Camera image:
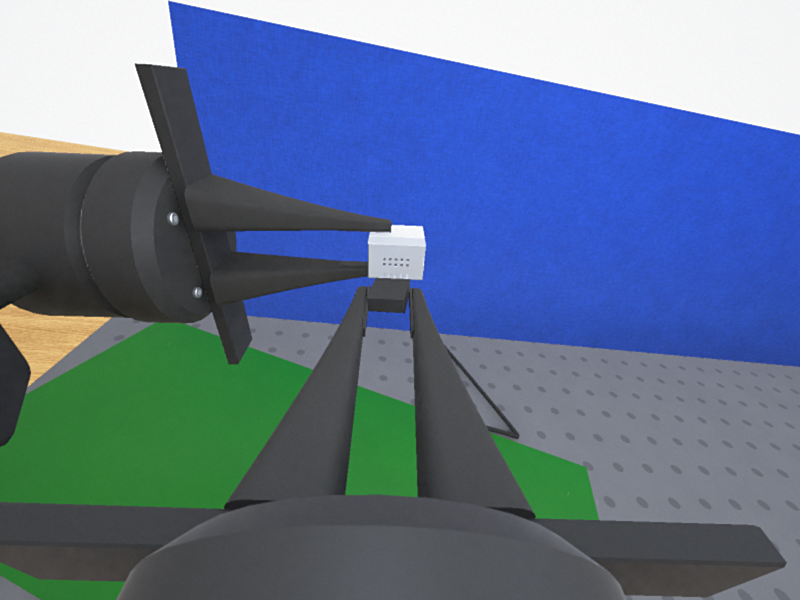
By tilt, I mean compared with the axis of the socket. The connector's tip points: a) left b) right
b
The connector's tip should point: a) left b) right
a
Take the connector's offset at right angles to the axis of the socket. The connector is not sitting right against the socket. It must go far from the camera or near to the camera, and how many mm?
Near to the camera, by 2.7 mm.
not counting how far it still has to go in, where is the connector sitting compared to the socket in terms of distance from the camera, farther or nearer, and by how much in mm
farther, 2.7 mm
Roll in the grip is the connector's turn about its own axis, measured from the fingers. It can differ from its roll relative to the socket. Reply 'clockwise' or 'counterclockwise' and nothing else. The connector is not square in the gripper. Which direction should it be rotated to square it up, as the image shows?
clockwise
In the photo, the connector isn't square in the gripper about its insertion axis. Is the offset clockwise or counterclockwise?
Counterclockwise
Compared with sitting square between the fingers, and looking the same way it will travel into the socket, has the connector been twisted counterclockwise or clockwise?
counterclockwise
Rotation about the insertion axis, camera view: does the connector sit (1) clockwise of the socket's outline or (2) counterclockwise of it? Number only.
2
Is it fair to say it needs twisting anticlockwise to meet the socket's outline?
No
